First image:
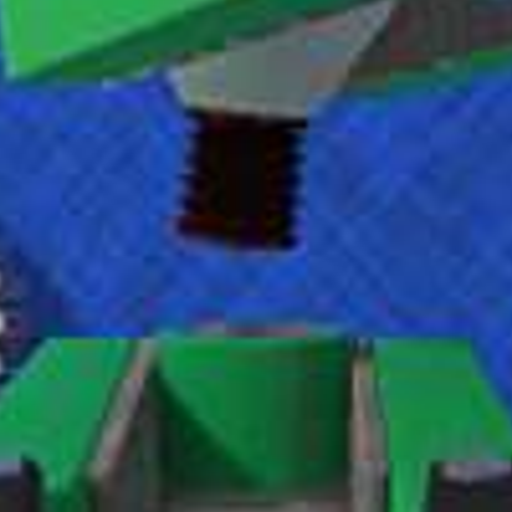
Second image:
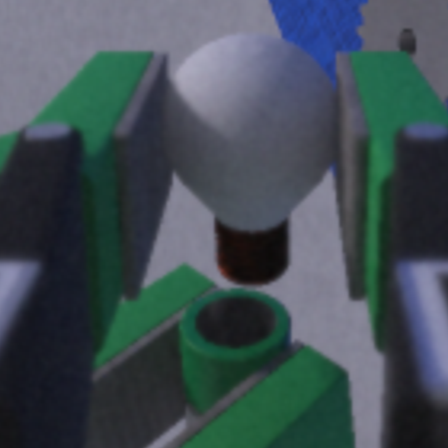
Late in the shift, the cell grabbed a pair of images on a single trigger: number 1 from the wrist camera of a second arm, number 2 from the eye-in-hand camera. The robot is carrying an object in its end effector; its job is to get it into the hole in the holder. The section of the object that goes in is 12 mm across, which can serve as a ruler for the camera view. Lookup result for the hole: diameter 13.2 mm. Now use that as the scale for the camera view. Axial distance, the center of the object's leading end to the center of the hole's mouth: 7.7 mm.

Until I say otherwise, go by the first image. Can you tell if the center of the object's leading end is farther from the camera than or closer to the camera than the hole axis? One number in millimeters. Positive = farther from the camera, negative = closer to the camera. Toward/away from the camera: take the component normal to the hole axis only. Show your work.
The first image: leading end at (236,241), hole at (254,330)
The second image: leading end at (252,262), hole at (235,320)
Let g be the gap along the axis, d the offset away from the first image's camera, and s the offset to the right in the first image
s ≈ -1.6 mm
In the first image it looks 8.2 mm out along the axis: 1.0 g + 0.1 d = 8.2
In the second image it looks 3.0 mm across the axis (right is positive): 0.73 d + 0.68 s = 3.0
Solving: g = 7.6 mm, d = 5.6 mm
Answer: 5.6
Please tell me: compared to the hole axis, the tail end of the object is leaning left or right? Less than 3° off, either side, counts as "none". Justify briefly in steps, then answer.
Leading end at (236,241)
10 mm back along its center line: (246,131)
If it were straight, that would be at (235,130)
The difference has a component of 11.1 px right
At about 10.98 px/mm, that's 11.1 / 10.98 = 1.0 mm
Its tail end leans asin(1.0 / 10) = 6° that way, so its leading end points left
Answer: Right
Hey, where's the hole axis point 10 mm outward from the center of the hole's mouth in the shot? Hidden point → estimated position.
(253,218)
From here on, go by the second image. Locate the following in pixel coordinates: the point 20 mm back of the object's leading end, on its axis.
(251,163)
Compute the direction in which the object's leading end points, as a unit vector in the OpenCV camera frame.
[-0.01, 0.81, 0.58]
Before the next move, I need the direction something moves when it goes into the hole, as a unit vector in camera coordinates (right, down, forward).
[0.00, 0.88, 0.47]
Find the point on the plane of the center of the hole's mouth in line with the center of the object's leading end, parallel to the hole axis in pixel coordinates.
(253,301)
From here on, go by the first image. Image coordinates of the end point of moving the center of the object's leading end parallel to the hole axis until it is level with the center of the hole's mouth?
(236,324)
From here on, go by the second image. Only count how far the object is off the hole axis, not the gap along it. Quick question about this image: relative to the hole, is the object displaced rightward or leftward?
It's displaced rightward.
